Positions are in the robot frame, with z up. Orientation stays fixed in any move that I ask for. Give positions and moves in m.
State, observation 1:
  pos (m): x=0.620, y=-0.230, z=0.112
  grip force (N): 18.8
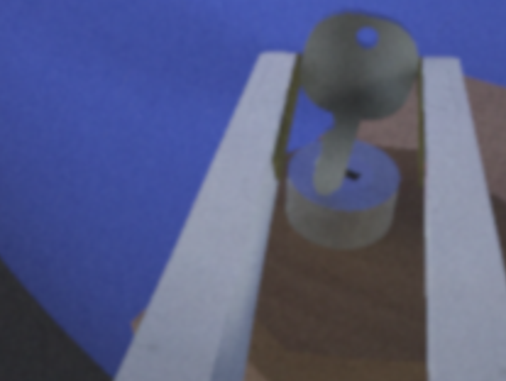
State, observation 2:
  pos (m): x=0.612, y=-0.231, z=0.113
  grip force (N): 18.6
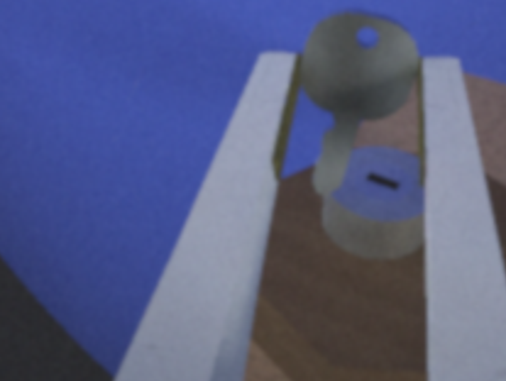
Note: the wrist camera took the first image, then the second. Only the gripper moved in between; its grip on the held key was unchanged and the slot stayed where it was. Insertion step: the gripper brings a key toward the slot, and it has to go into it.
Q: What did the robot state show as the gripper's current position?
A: x=0.612, y=-0.231, z=0.113
